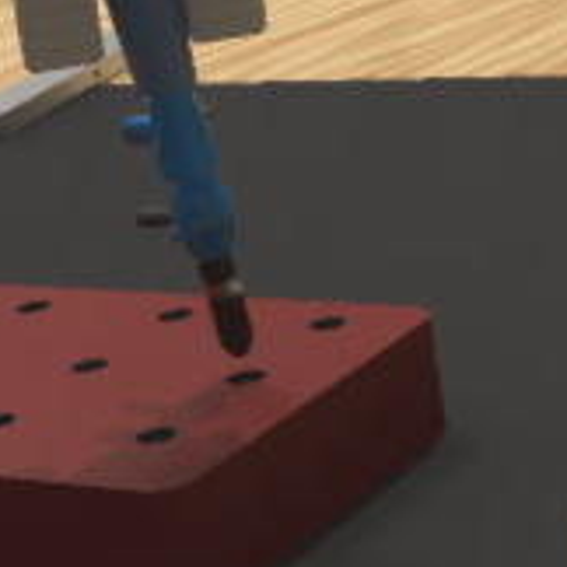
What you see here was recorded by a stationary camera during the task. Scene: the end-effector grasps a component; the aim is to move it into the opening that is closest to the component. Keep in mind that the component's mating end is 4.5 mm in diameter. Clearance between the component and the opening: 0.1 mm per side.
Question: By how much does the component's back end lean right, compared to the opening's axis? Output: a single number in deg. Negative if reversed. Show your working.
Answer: Tip at (240, 353)
30 mm back along its center line: (179, 130)
If it were straight, that would be at (203, 121)
The difference has a component of 25.0 px left
At about 8.29 px/mm, that's 25.0 / 8.29 = 3.0 mm
Its back end leans asin(3.0 / 30) = 6° that way, so its tip points right
Answer: -6
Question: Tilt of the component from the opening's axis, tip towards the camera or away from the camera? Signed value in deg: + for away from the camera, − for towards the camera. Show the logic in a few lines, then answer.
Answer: If it were straight, the component would be seen about 72° from end-on
It's seen about 68° from end-on
Its back end leans 72 - 68 = 4° towards the camera, so its tip points away from the camera
Answer: 4
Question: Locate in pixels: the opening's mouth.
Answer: (246, 376)
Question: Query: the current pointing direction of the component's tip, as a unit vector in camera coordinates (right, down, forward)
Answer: [0.23, 0.93, 0.30]
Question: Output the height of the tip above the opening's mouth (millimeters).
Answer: 2.4 mm
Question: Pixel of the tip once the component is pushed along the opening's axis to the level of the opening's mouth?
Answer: (243, 371)
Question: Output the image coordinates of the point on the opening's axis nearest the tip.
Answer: (243, 358)
